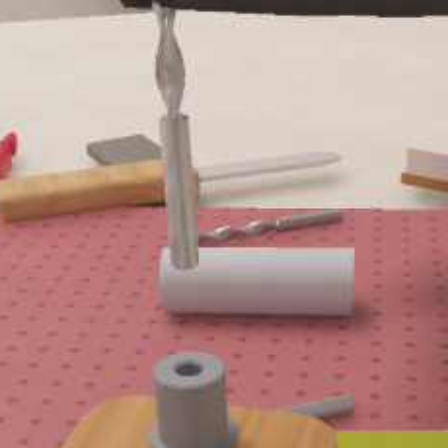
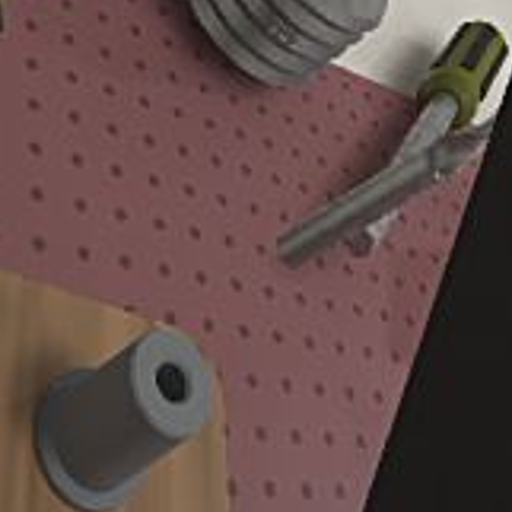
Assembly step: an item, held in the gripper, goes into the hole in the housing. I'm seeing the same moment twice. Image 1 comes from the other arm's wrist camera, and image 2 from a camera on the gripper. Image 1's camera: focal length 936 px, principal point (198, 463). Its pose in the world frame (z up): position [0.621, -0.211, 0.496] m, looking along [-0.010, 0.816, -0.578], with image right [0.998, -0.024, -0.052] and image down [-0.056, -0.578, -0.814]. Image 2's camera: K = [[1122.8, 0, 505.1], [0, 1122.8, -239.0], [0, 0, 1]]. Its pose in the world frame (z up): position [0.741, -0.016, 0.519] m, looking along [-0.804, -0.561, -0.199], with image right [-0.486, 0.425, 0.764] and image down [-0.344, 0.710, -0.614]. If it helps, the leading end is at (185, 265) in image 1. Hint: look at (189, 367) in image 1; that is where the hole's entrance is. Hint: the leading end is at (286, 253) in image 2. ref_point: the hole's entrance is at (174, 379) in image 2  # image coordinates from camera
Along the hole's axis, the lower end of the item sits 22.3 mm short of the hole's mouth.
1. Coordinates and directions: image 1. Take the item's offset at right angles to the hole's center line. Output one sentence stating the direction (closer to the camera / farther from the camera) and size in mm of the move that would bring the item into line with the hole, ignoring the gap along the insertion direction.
Move it 4.6 mm farther from the camera.
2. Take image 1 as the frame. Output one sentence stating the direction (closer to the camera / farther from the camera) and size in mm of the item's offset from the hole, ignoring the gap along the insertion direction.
The item is 4.6 mm closer to the camera.
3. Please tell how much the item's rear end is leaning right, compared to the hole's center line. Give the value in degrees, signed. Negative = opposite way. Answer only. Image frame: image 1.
-0.8
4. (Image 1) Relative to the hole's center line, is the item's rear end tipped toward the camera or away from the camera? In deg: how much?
3.9° away
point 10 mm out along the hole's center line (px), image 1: (185, 319)
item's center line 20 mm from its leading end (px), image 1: (175, 144)
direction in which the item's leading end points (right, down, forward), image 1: [0.07, 0.85, 0.52]
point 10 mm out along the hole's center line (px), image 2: (230, 339)
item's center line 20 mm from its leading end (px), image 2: (410, 177)
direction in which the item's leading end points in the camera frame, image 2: [-0.80, 0.56, 0.22]
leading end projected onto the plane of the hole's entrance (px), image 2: (161, 343)
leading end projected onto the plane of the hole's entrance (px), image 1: (192, 380)
